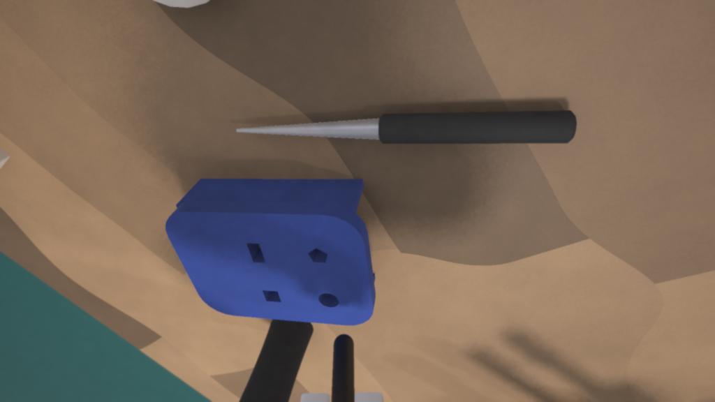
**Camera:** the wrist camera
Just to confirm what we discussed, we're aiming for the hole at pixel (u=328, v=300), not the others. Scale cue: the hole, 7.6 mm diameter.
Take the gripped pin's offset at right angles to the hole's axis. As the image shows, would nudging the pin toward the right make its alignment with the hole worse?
Yes
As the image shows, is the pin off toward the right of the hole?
Yes
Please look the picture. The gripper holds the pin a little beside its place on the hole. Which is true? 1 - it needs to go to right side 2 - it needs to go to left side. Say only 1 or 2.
2
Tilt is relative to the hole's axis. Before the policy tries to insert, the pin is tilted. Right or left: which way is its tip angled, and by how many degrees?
Left, 10.5 degrees
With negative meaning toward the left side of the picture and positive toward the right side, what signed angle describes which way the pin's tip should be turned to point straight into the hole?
+10.5°
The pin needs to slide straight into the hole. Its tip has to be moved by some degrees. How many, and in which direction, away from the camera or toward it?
5.4 degrees, toward the camera.
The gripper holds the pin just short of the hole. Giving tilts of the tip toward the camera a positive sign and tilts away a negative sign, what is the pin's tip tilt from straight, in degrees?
-5.4°
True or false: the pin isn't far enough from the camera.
False
